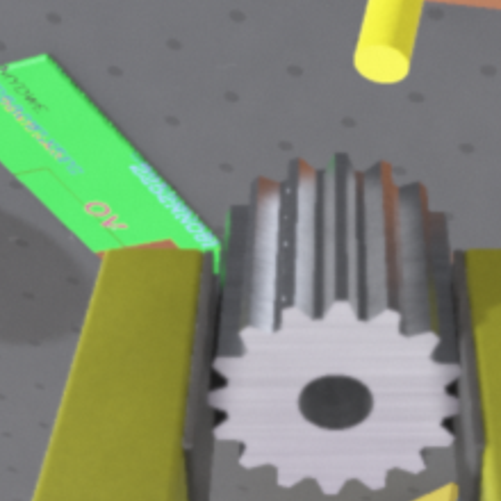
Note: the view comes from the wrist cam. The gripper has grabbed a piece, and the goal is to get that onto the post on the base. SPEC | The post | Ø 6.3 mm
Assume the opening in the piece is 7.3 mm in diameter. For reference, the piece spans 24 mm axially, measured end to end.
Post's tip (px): (381, 63)
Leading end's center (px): (335, 248)
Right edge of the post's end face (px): (407, 70)
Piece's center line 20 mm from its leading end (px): (335, 374)
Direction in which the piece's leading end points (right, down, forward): [0.00, -0.59, 0.81]
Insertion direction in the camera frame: [0.19, -0.79, 0.58]
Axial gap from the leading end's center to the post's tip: 26.5 mm
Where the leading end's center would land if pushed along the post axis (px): (379, 65)

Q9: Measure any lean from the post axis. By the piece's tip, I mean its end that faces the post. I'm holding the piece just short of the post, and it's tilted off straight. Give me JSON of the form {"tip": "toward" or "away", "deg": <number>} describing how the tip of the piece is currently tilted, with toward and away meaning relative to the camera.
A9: {"tip": "away", "deg": 19.3}

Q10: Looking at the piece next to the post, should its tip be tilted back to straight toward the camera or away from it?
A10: Its tip should be tilted back toward the camera.

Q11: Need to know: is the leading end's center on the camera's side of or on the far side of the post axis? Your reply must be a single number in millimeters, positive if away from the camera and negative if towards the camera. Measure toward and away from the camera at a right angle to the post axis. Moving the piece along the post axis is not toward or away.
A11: +0.3

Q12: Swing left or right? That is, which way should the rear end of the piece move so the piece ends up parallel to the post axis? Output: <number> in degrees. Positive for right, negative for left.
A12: -8.2

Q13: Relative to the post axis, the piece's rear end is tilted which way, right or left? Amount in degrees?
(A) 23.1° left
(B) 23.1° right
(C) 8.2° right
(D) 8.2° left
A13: C
